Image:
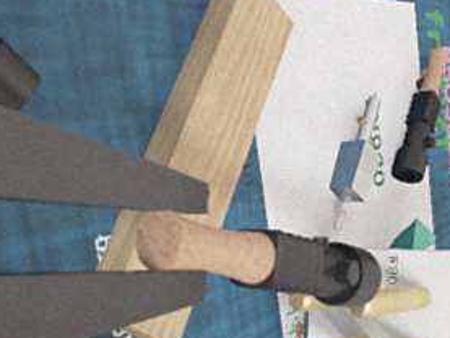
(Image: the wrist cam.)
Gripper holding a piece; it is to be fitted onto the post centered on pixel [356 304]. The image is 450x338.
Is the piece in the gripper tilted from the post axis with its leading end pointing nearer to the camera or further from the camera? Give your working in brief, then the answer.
Leading end at (353, 277)
50 mm back along its center line: (267, 260)
If it were straight, that would be at (252, 281)
The difference has a component of 15.6 px nearer to the camera
At about 2.92 px/mm, that's 15.6 / 2.92 = 5.3 mm
Its tail end leans asin(5.3 / 50) = 6° that way, so its leading end points further from the camera
=> further

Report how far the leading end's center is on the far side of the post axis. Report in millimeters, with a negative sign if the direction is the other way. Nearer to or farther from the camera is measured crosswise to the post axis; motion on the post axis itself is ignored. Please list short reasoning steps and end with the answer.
Leading end at (353, 277), post at (356, 304)
Gap along the axis ≈ 5.1 mm
Pushed straight on, it lands at (361, 277)
Its miss has a component of 7.4 px nearer to the camera
Scale that way ≈ 2.58 px/mm
Offset = 7.4 / 2.58 = 2.9 mm
=> -2.9

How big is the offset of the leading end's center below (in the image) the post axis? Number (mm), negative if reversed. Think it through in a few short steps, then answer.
Leading end at (353, 277), post at (356, 304)
Gap along the axis ≈ 5.1 mm
Pushed straight on, it lands at (361, 277)
Its miss has a component of 27.0 px toward the top of the picture
Scale that way ≈ 3.02 px/mm
Offset = 27.0 / 3.02 = 8.9 mm
=> -8.9

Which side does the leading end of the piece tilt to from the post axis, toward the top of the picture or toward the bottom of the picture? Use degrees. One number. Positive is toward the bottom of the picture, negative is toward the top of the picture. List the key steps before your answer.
Leading end at (353, 277)
50 mm back along its center line: (267, 260)
If it were straight, that would be at (252, 281)
The difference has a component of 19.6 px toward the top of the picture
At about 3.84 px/mm, that's 19.6 / 3.84 = 5.1 mm
Its tail end leans asin(5.1 / 50) = 6° that way, so its leading end points toward the bottom of the picture
=> 6

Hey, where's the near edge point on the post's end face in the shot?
(365, 304)

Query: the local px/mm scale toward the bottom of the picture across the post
3.0

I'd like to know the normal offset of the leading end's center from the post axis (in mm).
9.4 mm
